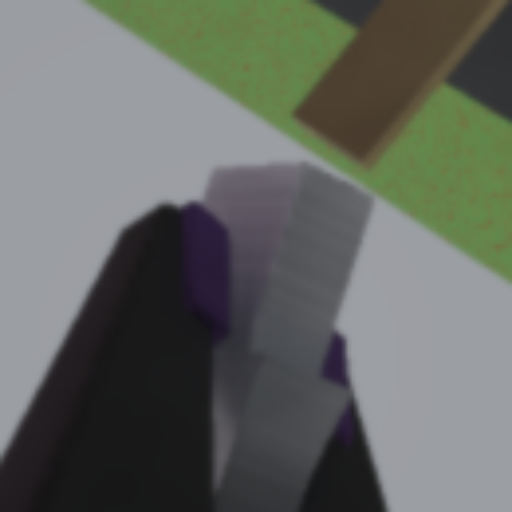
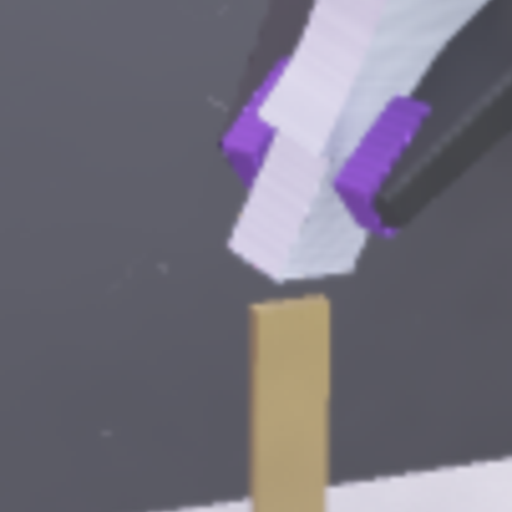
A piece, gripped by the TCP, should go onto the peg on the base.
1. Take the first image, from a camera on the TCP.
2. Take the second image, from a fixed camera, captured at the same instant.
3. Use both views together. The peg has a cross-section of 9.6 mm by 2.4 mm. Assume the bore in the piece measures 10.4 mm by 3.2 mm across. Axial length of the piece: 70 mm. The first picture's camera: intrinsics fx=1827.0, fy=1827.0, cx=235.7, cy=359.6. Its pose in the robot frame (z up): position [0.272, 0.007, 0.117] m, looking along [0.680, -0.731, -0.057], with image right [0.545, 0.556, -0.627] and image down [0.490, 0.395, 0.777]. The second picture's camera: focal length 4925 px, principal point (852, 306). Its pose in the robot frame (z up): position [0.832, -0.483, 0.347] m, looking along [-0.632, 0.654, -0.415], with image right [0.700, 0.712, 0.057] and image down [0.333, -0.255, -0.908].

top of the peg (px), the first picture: (329, 143)
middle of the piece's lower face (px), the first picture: (292, 181)
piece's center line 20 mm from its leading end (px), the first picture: (229, 377)
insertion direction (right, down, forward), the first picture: [0.63, -0.78, 0.06]
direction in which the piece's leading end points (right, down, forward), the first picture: [0.31, -0.94, 0.15]
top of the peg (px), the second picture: (290, 303)
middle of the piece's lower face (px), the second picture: (289, 259)
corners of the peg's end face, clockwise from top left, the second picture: (251, 305), (323, 295), (329, 302), (257, 312)
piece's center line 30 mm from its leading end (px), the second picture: (379, 52)
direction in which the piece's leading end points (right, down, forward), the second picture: [-0.41, 0.86, 0.31]
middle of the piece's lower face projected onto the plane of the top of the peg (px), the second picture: (289, 298)
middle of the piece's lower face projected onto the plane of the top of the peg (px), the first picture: (327, 138)
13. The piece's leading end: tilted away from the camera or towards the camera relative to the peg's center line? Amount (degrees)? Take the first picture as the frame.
away, 6 degrees
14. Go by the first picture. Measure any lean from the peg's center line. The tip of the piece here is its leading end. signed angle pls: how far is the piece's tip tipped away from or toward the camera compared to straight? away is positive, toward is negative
+6°
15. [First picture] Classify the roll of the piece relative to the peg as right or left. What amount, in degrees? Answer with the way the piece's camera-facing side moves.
left, 31 degrees
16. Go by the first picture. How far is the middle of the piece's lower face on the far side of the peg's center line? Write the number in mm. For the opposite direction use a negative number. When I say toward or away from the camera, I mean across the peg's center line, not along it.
-1.5
